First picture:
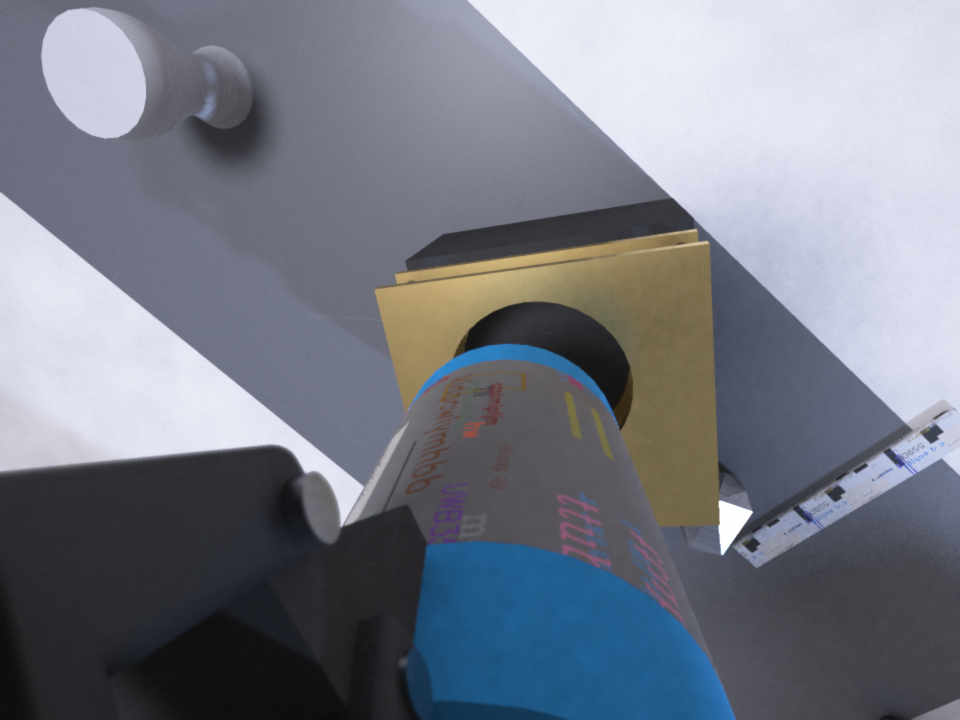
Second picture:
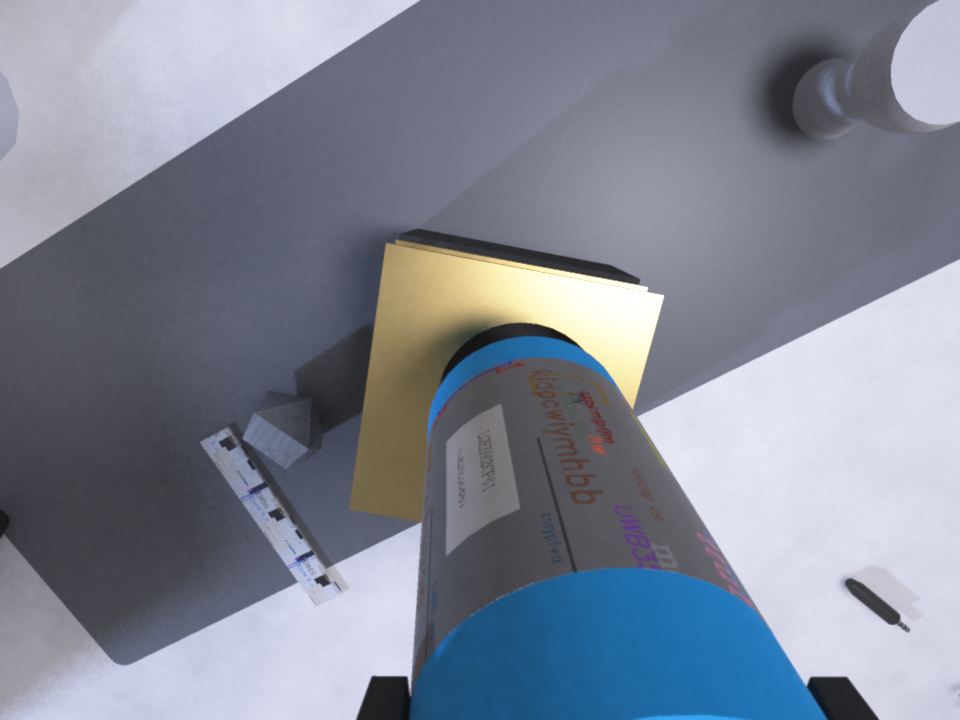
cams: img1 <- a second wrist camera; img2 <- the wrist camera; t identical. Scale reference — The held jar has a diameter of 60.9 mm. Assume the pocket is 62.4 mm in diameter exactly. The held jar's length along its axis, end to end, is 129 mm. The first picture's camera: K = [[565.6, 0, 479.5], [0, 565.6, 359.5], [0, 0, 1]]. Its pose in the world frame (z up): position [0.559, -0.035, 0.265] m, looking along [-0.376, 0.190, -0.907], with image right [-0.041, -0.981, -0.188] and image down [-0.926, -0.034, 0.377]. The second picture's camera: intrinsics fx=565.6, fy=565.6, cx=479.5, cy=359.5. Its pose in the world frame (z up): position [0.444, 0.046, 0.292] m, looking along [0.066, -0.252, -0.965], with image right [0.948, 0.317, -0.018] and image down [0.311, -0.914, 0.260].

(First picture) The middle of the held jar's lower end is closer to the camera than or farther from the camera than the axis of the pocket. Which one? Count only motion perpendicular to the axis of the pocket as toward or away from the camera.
Farther

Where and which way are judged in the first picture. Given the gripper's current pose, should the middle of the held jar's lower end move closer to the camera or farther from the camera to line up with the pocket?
Closer

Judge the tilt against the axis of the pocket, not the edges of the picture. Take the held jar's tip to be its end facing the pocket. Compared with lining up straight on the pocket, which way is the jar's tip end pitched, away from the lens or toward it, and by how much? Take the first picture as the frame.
Away from the lens, 7.7°

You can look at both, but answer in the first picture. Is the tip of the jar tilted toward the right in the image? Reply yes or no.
no

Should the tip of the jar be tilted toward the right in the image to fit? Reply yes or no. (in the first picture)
yes

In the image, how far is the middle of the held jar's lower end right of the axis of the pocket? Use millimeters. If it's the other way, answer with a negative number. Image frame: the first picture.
-4
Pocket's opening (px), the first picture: (538, 389)
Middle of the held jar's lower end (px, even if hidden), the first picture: (509, 444)
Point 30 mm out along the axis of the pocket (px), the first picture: (528, 433)
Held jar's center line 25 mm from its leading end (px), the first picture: (506, 487)
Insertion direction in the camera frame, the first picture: [0.19, -0.38, 0.91]
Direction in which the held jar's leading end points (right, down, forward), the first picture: [0.08, -0.27, 0.96]
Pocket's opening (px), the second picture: (519, 404)
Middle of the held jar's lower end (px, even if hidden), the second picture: (525, 424)
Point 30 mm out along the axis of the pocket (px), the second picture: (524, 435)
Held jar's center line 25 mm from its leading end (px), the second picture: (536, 470)
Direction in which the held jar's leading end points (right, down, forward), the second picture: [-0.05, -0.39, 0.92]
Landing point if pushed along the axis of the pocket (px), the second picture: (520, 390)
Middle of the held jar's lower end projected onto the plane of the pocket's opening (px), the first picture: (523, 393)

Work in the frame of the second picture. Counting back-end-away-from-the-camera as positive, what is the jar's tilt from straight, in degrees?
8.7 degrees
